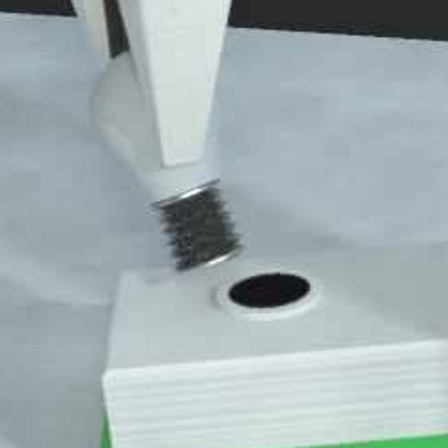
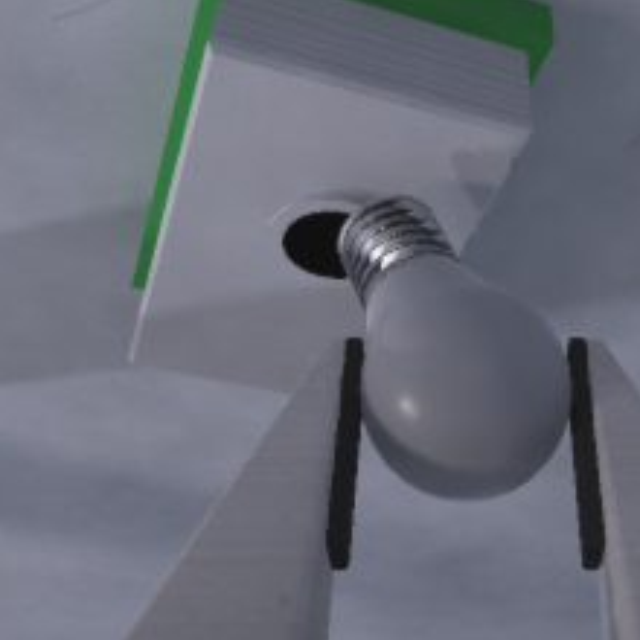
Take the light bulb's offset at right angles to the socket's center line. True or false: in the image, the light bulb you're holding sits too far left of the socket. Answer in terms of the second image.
False
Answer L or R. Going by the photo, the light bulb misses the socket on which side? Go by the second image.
R
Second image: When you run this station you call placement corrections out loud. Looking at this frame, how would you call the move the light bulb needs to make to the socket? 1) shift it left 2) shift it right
1
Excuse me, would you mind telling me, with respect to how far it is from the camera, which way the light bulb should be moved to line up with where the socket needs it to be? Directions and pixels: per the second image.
Farther from the camera
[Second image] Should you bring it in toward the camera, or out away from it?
Out away from it
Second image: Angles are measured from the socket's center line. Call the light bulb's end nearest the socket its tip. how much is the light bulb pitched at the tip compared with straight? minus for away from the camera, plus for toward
-12°
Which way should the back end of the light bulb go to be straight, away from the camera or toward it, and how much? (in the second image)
Away from the camera, 12 degrees.
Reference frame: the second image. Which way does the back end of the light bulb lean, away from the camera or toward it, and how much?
Toward the camera, 12 degrees.
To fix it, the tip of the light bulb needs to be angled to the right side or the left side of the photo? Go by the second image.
It needs to be angled to the right side.
